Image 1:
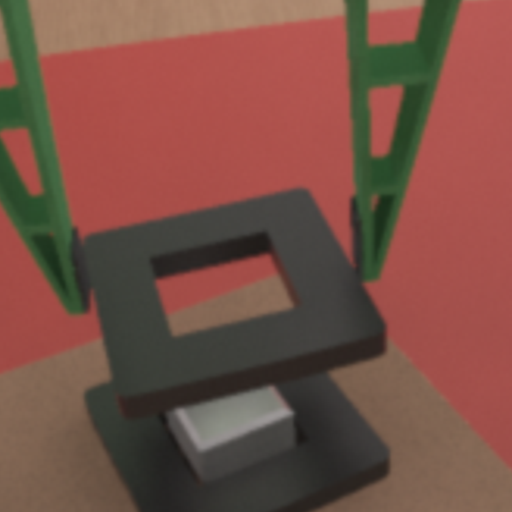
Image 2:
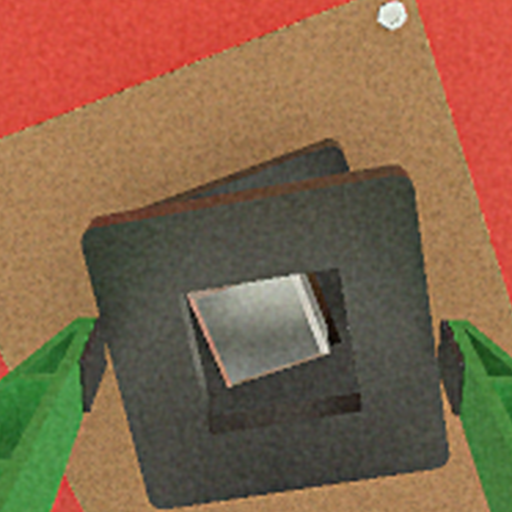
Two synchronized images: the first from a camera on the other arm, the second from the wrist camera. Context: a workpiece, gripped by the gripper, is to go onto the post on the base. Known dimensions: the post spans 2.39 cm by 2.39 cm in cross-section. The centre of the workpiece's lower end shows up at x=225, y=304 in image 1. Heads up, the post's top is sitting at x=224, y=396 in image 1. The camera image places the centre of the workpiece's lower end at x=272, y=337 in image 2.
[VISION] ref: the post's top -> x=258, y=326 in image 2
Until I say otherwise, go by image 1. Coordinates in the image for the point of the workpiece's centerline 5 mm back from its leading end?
x=223, y=288
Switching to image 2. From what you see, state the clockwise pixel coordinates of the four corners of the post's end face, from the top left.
x=195, y=300, x=287, y=267, x=321, y=352, x=231, y=383
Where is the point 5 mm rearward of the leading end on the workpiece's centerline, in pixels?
x=272, y=348
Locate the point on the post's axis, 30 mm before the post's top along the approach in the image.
x=256, y=395
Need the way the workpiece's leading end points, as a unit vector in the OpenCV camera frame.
[0.01, -0.35, 0.94]
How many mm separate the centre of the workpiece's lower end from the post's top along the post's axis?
21.8 mm
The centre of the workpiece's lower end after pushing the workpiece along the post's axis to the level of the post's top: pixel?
x=272, y=292
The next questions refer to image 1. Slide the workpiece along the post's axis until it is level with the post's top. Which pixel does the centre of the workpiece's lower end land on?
x=235, y=371
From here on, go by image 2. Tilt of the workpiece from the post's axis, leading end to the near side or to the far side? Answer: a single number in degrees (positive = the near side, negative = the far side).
0
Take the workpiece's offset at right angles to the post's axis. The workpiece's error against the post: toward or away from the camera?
Toward
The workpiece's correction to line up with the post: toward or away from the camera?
Away
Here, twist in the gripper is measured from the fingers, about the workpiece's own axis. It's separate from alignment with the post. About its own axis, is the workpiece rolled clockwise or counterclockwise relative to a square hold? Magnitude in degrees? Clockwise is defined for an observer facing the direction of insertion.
counterclockwise, 11°
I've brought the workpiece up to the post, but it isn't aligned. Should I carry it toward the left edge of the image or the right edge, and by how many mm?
The left edge, 2.9 mm
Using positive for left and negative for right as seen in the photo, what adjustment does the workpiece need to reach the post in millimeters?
+2.9 mm
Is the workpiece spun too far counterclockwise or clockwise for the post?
Clockwise
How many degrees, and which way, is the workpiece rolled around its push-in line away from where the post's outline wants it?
11° clockwise.
